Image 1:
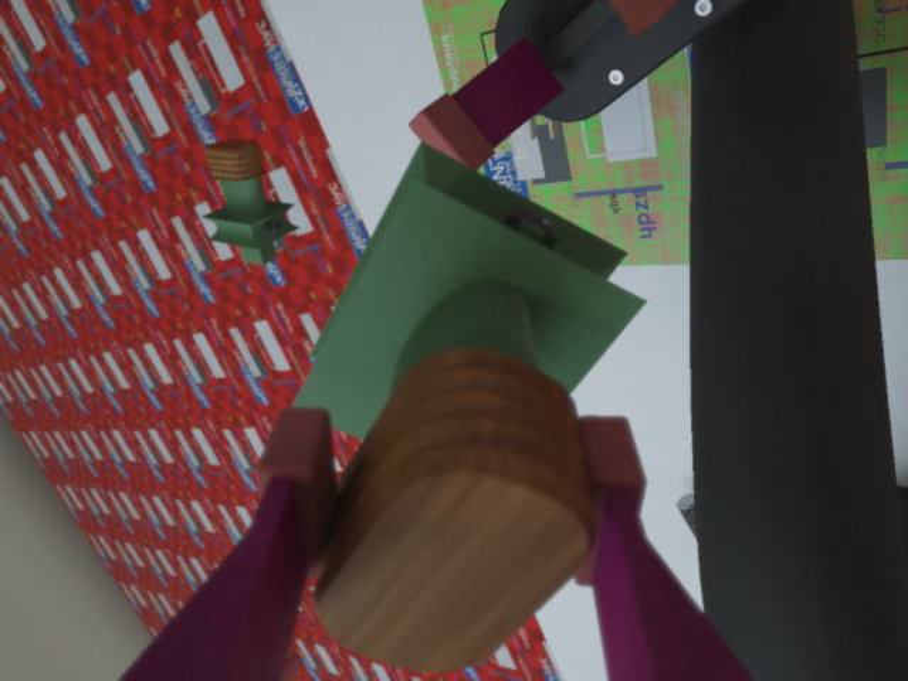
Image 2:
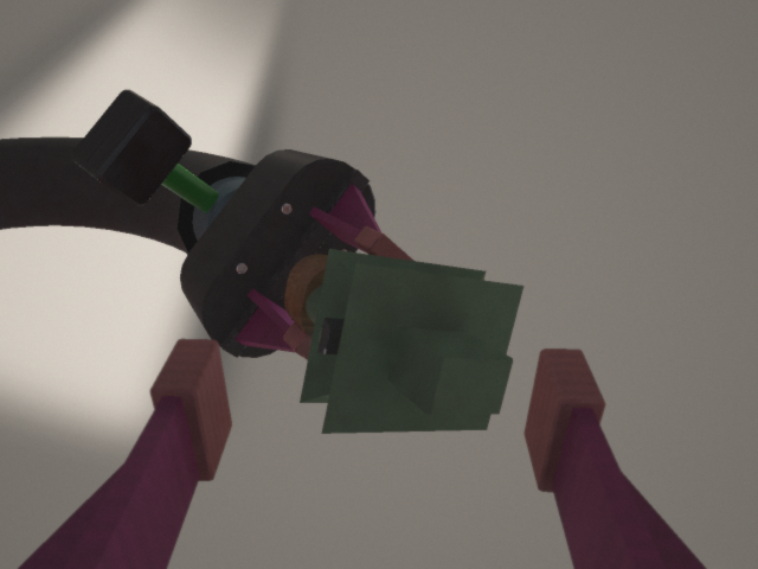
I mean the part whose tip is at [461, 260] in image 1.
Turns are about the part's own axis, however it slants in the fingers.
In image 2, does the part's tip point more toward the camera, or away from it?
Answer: Toward
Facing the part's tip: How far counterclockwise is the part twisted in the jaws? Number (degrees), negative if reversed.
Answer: 28
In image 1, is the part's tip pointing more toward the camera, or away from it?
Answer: Away
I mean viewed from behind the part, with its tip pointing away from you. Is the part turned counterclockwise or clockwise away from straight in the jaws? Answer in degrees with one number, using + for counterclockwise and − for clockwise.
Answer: -28
